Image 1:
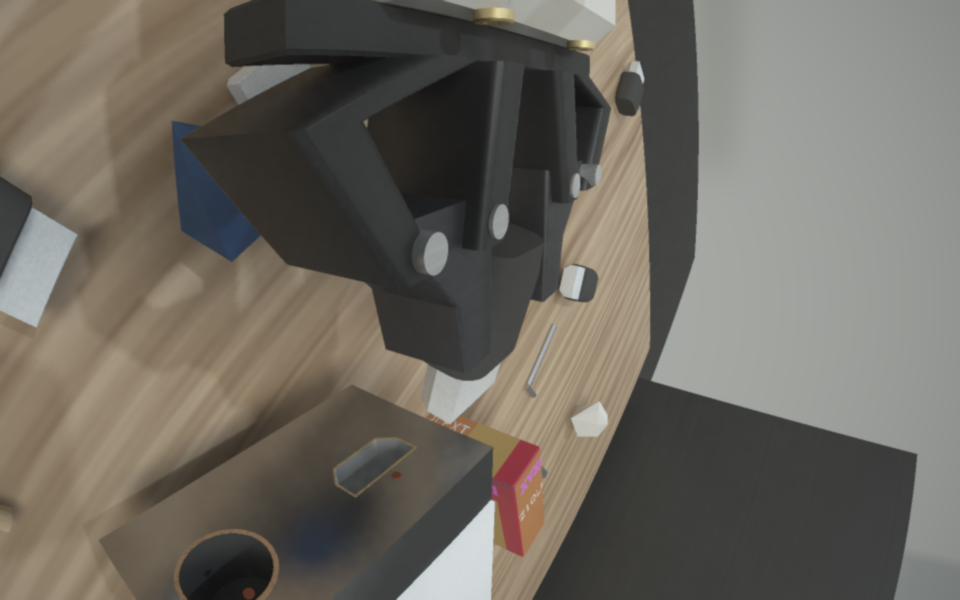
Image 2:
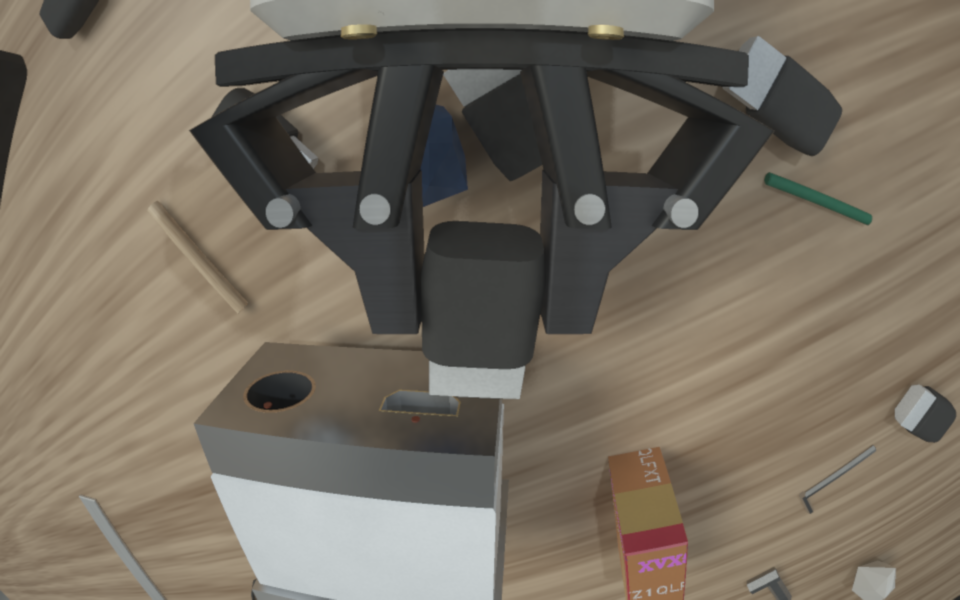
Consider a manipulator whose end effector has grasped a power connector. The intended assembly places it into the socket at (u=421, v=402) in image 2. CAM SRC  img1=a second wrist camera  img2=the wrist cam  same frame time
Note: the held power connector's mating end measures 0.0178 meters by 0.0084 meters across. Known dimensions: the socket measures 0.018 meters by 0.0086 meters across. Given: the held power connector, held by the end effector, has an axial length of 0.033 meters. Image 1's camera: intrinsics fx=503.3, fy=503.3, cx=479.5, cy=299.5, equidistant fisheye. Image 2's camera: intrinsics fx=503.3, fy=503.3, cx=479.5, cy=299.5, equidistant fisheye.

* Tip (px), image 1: (455, 393)
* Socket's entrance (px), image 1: (370, 461)
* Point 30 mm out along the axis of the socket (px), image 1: (353, 333)
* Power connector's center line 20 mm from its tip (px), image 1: (479, 305)
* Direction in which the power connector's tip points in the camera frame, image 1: [-0.24, 0.87, 0.44]
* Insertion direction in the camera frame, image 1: [-0.01, 0.92, 0.40]
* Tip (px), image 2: (474, 382)
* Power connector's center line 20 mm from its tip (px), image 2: (481, 305)
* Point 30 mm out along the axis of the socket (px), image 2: (413, 286)
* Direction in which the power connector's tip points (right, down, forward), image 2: [-0.06, 0.80, 0.60]
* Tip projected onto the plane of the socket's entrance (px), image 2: (475, 436)
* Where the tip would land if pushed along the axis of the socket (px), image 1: (456, 447)
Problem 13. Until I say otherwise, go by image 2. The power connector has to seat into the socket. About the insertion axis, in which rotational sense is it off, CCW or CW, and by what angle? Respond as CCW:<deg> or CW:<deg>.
CCW:5
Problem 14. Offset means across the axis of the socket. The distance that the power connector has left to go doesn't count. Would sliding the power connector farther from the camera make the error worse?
No
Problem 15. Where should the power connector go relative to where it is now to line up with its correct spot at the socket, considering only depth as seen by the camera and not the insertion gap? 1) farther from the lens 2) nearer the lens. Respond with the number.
1
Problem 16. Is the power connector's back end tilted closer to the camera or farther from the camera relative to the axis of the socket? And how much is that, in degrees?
14° closer
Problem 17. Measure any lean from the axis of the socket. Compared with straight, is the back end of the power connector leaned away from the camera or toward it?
Toward the camera
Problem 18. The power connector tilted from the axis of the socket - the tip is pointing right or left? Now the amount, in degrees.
2° left
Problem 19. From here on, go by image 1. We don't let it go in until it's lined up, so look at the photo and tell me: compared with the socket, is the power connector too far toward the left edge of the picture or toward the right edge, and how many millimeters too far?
Toward the right edge, 18.2 mm
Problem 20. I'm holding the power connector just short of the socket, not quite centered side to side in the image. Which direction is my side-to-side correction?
Leftward.
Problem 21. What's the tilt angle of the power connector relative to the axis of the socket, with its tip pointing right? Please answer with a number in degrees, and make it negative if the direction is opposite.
-13
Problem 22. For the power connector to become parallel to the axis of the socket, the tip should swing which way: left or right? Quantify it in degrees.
13° right
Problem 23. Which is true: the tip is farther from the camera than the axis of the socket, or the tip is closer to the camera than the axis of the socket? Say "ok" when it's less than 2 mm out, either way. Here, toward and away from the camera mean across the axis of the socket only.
Farther
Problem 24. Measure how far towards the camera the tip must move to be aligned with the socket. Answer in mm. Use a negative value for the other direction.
2.4
